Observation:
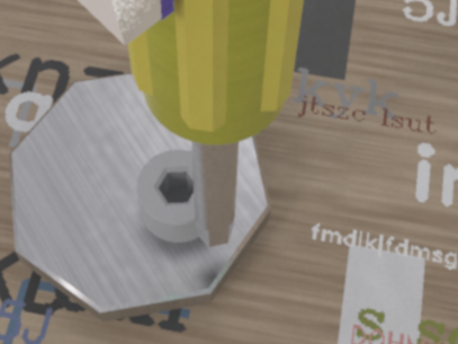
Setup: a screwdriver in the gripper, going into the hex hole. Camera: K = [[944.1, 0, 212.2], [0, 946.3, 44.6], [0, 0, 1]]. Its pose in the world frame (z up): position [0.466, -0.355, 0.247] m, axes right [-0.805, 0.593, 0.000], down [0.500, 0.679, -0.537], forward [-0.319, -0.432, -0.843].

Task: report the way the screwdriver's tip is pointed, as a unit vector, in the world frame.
[0.00, 0.00, -1.00]
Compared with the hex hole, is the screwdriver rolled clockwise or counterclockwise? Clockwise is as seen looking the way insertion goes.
counterclockwise
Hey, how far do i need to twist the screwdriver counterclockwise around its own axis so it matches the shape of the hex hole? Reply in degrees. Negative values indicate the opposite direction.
-10
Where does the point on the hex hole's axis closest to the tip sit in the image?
(176, 177)
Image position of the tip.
(214, 230)
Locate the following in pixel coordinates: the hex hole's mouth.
(177, 185)
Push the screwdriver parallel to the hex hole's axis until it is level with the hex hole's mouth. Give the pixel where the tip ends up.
(214, 237)
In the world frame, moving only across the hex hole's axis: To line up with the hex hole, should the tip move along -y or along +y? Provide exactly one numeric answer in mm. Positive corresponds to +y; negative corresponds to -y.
-15.2
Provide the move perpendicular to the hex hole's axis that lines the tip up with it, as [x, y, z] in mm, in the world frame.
[-0.5, -15.2, 0.0]
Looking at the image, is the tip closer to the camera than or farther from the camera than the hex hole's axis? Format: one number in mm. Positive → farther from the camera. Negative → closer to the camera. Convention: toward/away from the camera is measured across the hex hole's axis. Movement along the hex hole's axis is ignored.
-12.9
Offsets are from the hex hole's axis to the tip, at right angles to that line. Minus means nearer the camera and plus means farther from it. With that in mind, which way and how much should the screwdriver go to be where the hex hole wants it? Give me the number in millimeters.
+12.9 mm
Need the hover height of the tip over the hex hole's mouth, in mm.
4.3
